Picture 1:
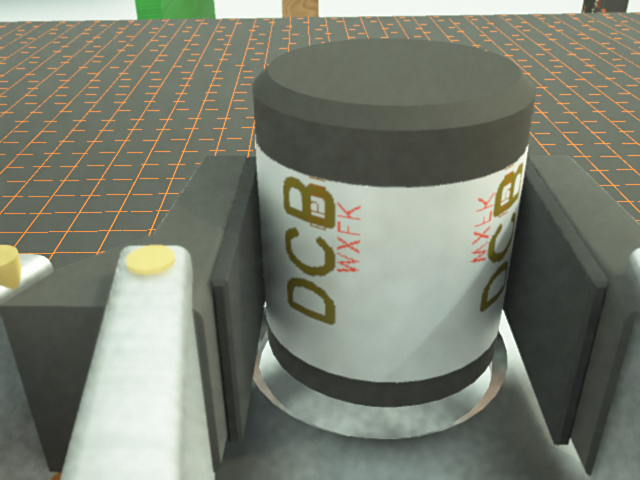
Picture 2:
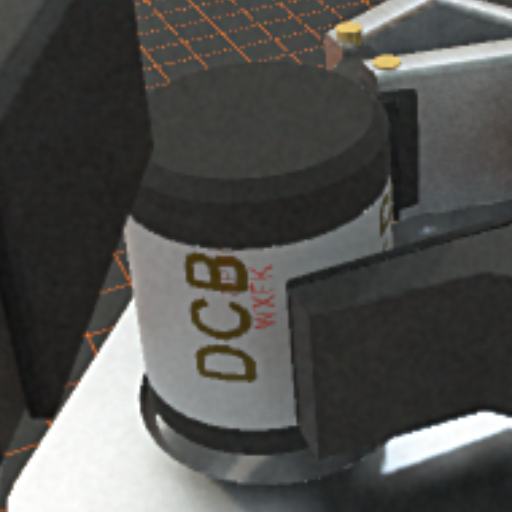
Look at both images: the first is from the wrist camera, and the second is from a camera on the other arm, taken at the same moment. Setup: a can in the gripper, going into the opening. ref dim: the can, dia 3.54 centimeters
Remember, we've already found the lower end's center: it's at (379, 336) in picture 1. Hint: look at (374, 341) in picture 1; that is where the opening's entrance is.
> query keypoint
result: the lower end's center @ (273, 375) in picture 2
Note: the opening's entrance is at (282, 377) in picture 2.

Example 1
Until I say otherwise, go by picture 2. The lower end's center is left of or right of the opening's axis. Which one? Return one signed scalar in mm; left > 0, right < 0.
1.2
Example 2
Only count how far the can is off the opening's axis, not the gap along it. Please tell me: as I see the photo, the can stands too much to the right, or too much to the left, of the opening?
Too much to the left
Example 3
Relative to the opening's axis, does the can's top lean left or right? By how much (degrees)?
0.0 degrees
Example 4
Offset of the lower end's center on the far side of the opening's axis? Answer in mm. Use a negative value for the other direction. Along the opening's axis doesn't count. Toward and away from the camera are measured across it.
0.6
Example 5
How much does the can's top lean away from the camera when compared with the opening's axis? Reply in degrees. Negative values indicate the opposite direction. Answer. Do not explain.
0.0
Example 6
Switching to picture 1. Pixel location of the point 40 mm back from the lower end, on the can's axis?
(391, 87)
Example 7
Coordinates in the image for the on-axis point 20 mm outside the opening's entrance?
(379, 229)
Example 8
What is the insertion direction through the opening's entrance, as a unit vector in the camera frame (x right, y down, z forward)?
[0.01, 0.87, 0.49]
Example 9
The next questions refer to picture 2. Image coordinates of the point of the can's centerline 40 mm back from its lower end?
(252, 133)
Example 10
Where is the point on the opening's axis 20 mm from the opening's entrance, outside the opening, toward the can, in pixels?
(272, 263)
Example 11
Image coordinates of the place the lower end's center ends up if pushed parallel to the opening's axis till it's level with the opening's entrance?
(273, 375)
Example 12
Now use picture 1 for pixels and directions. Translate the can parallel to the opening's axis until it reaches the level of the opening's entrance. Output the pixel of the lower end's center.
(379, 337)
